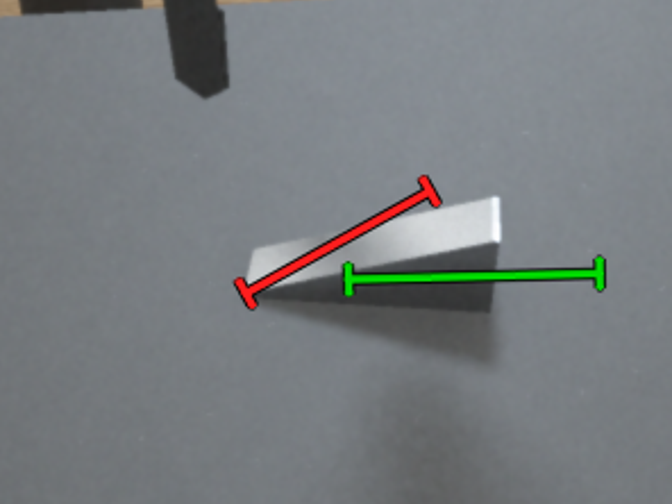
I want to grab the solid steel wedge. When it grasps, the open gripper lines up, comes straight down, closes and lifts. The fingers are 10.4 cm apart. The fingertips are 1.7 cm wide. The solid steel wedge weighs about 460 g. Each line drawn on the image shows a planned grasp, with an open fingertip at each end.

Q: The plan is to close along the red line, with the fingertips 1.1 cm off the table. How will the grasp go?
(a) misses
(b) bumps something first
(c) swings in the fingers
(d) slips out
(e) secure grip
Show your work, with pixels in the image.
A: Open fingertips: [245, 293] and [429, 191]
Way in: clear.
The fingers overlap it by 0.9 cm from their tips.
They meet a corner or a slope.
That's too steep for friction to hold.
Answer: d
